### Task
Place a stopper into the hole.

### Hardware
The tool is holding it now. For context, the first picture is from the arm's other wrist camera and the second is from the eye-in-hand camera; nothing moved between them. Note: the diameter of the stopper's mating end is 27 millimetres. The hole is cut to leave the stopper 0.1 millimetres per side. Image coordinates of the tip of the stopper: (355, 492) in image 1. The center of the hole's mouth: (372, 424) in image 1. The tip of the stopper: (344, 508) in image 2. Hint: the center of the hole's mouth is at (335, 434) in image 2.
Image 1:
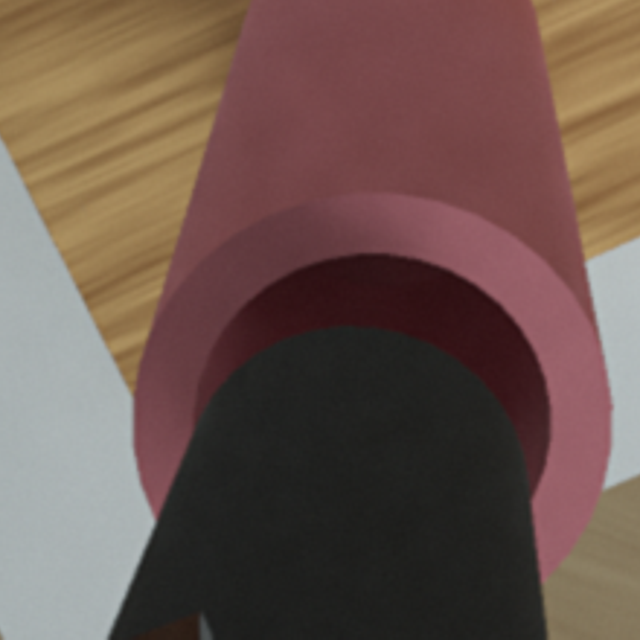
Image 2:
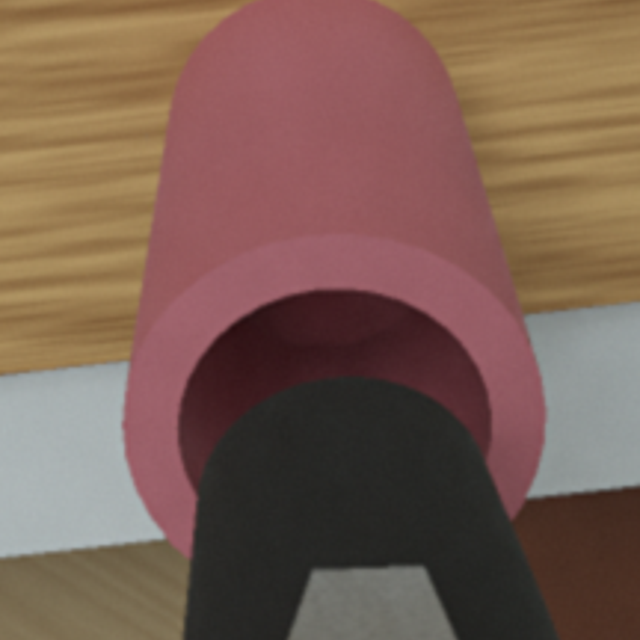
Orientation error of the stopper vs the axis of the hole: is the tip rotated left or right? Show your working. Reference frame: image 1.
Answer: Tip at (355, 492)
10 mm back along its center line: (342, 591)
If it were straight, that would be at (349, 592)
The difference has a component of 7.3 px left
At about 15.7 px/mm, that's 7.3 / 15.7 = 0.5 mm
Its rear end leans asin(0.5 / 10) = 3° that way, so its tip points right
=> Right
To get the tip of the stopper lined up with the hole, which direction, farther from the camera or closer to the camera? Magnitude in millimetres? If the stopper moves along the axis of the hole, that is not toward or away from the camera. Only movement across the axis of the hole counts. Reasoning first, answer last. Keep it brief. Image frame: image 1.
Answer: Image 1: tip at (355, 492), hole at (372, 424)
Image 2: tip at (344, 508), hole at (335, 434)
Let g be the gap along the axis, d the offset away from image 1's camera, and s the offset to the right in image 1
s ≈ -1.0 mm
In image 1 it looks 4.2 mm out along the axis: 0.53 g + 0.85 d + 0.01 s = 4.2
In image 2 it looks 6.1 mm out along the axis: 0.48 g - 0.79 d - 0.37 s = 6.1
Solving: g = 9.9 mm, d = -1.2 mm
=> 1.2 mm farther
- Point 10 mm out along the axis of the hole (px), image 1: (368, 510)
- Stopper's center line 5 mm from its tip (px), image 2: (349, 541)
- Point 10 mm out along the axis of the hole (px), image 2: (339, 493)
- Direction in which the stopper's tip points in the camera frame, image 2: [-0.08, -0.56, 0.83]
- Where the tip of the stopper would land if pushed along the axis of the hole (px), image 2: (340, 449)
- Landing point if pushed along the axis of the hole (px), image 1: (361, 408)
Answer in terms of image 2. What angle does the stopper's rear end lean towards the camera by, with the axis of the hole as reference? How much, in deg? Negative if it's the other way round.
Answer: -1
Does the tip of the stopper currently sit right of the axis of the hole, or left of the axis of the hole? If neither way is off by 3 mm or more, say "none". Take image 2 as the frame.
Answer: none
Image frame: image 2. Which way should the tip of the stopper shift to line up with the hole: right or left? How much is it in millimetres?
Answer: 0.3 mm left
